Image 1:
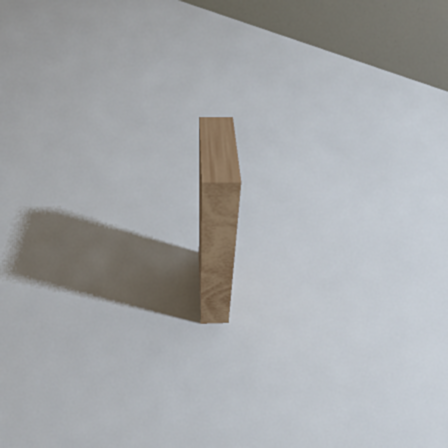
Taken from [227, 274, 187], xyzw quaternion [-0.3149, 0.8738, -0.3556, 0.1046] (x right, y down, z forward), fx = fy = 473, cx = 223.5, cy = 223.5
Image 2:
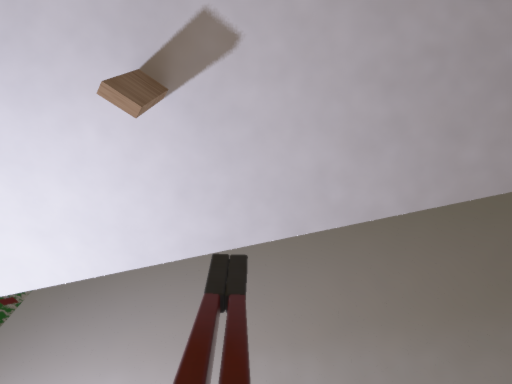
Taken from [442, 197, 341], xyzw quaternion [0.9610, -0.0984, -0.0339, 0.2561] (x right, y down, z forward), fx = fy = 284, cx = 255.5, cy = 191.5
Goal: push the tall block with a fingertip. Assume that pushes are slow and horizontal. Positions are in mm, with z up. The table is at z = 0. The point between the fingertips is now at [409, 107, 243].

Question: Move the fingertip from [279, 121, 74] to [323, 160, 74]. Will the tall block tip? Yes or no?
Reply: Yes
